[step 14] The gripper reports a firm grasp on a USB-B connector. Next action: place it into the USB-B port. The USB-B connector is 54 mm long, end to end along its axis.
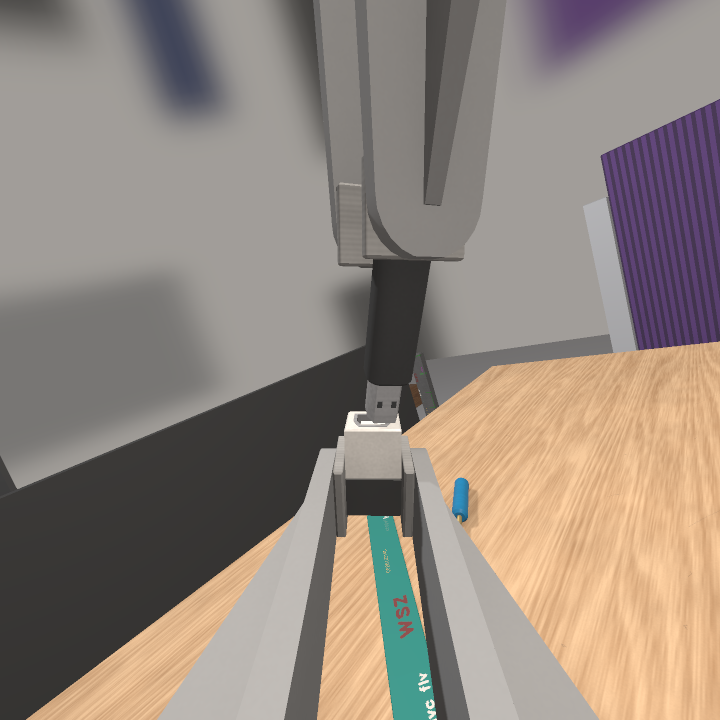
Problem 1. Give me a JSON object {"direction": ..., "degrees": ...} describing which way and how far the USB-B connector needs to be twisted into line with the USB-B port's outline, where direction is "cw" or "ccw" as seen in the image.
{"direction": "cw", "degrees": 10}
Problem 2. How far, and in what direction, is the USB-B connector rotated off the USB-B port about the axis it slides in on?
10 degrees counterclockwise
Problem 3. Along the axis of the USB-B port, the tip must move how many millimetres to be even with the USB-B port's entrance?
1.2 mm
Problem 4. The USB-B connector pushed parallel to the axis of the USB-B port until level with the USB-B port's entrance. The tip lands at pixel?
[381, 419]
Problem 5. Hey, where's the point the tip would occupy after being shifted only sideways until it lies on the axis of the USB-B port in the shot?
[372, 415]
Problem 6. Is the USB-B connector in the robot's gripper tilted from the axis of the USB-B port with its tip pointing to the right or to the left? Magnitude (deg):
6° left
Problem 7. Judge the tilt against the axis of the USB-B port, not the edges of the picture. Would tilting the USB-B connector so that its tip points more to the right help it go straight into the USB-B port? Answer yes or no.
yes
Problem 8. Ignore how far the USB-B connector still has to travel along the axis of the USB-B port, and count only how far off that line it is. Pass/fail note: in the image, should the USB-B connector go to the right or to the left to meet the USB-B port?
To the left
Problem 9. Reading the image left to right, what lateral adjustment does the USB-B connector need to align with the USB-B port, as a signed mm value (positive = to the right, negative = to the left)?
-2.3 mm
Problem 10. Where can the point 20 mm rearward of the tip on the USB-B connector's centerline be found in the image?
[390, 345]
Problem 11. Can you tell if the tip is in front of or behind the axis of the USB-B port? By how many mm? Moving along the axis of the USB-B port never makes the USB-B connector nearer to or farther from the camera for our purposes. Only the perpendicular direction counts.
0.1 mm behind
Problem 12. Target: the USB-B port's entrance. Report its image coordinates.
[372, 419]
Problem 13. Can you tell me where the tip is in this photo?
[381, 415]
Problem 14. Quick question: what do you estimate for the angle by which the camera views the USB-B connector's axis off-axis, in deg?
55
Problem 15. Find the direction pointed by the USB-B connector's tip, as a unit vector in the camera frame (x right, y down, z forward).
[-0.08, 0.89, 0.45]
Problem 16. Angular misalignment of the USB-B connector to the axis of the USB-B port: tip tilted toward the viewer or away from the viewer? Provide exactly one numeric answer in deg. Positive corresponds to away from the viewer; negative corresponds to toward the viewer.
14
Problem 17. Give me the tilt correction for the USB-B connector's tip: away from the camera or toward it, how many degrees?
Toward the camera, 14°
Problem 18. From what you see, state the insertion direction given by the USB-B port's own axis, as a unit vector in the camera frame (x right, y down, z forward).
[0.02, 0.98, 0.21]
